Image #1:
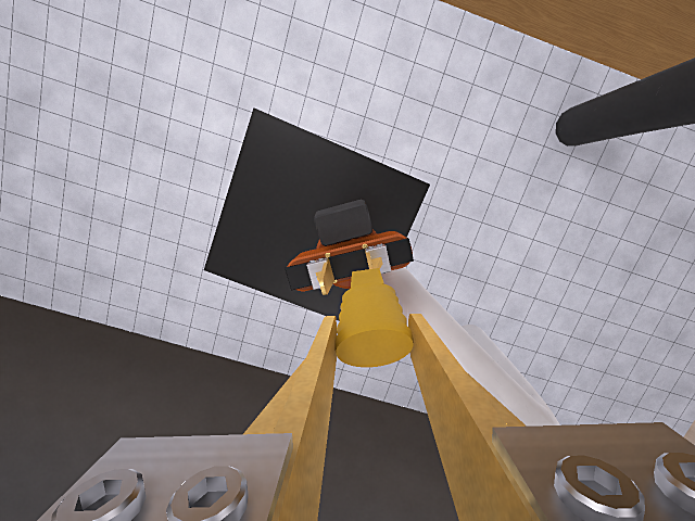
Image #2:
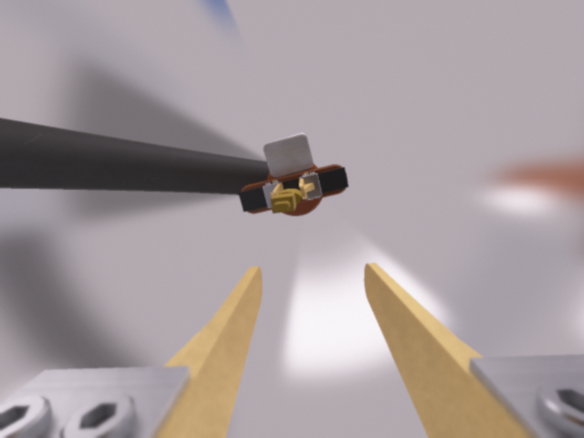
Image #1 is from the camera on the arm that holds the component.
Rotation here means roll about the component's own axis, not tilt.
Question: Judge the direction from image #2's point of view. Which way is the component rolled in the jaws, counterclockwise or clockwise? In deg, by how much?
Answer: clockwise, 6°

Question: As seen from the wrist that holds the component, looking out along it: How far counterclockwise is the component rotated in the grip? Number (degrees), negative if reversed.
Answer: +6

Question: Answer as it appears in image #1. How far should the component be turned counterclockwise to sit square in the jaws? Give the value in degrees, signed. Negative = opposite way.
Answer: -6

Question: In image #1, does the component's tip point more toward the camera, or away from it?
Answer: away
